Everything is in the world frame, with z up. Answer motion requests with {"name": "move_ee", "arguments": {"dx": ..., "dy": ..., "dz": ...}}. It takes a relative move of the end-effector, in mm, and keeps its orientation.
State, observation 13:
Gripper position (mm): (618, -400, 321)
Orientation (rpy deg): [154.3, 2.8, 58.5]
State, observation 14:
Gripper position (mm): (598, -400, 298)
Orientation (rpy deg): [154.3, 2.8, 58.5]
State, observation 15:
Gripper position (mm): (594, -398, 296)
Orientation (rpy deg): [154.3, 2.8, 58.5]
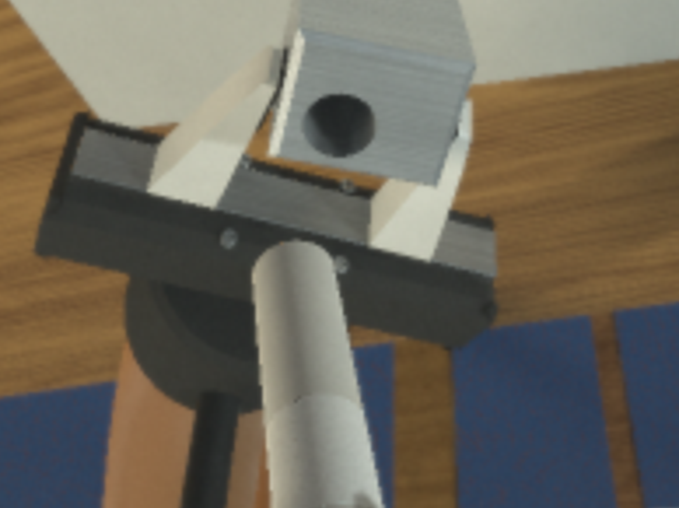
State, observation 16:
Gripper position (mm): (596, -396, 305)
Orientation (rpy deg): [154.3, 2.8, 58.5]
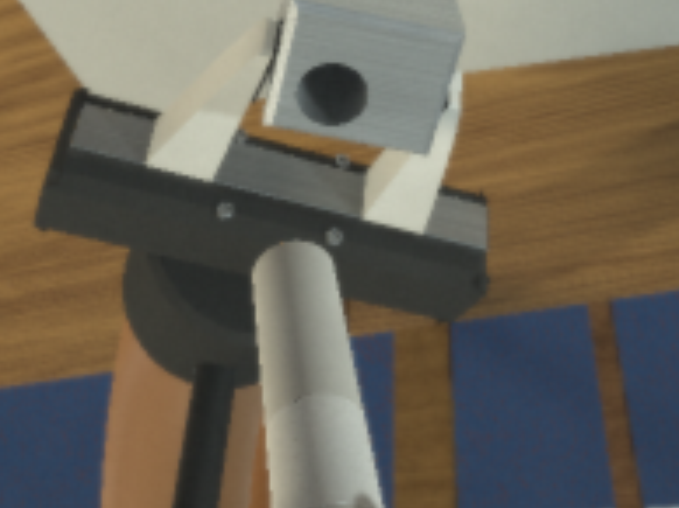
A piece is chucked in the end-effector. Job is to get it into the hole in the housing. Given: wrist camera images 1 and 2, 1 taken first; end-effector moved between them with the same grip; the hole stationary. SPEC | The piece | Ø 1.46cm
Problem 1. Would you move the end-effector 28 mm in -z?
{"name": "move_ee", "arguments": {"dx": 0, "dy": 0, "dz": -28}}
